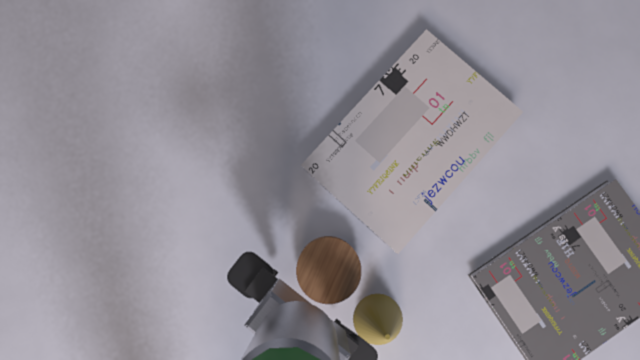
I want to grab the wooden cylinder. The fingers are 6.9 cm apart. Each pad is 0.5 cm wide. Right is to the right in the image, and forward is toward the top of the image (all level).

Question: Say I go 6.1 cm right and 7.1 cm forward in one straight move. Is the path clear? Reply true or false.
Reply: false
